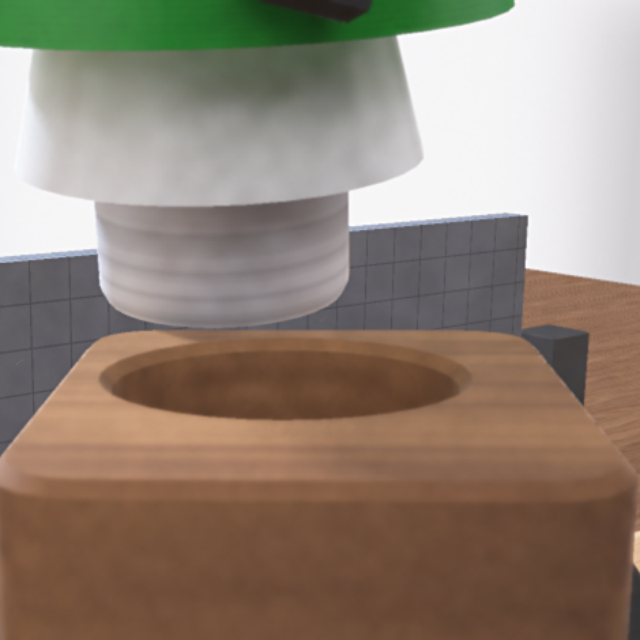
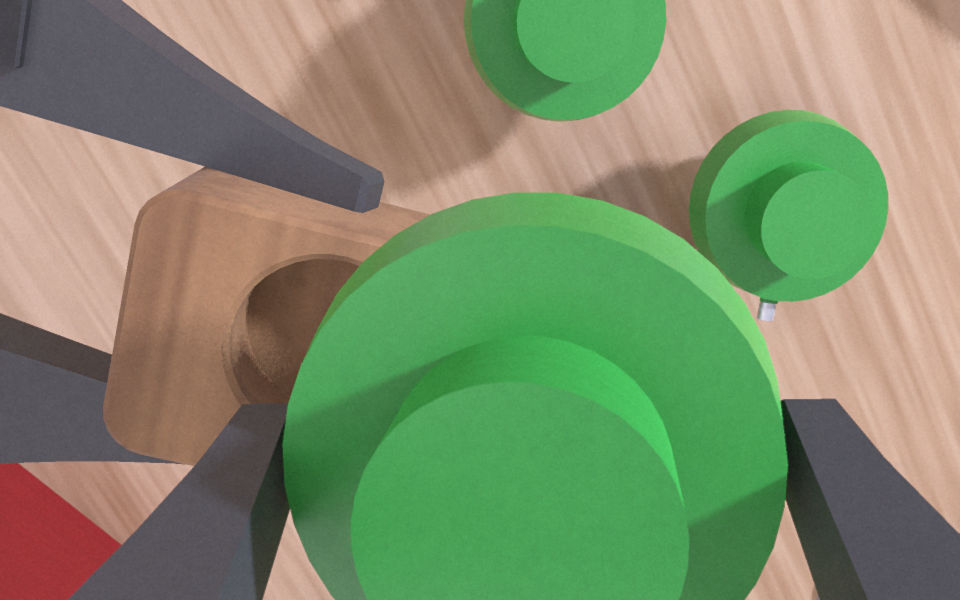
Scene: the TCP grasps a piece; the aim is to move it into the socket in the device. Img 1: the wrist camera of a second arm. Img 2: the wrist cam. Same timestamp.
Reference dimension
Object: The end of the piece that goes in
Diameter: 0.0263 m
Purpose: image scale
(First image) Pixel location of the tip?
(225, 288)
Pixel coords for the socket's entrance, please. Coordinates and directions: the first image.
(284, 373)
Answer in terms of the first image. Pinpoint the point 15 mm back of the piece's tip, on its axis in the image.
(219, 148)
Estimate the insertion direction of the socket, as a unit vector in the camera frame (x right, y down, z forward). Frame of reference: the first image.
[0.01, 0.97, 0.24]
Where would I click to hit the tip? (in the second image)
(545, 365)
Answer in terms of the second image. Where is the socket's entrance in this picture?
(325, 354)
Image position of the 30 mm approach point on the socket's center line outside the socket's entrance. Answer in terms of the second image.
(295, 435)
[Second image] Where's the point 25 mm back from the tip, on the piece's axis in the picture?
(536, 422)
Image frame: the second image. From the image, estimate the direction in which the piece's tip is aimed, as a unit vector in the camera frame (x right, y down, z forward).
[0.11, -0.22, 0.97]
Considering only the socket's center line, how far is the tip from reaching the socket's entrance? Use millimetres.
2 mm
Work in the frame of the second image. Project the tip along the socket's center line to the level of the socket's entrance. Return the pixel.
(544, 360)
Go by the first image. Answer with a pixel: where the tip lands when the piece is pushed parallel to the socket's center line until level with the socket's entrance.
(225, 307)
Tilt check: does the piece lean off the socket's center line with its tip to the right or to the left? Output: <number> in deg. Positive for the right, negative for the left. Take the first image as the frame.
+1.4
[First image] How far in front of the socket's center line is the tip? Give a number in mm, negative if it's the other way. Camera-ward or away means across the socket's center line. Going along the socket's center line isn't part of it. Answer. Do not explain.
-32
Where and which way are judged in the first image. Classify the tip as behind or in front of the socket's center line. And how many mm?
Behind, 32 mm
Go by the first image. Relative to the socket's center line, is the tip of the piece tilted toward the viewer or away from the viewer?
Away
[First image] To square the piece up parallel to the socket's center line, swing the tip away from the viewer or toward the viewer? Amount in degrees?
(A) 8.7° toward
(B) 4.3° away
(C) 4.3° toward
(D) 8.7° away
A
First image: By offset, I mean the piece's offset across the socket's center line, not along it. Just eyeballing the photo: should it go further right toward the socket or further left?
It should go further right.
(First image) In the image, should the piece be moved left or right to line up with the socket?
Right
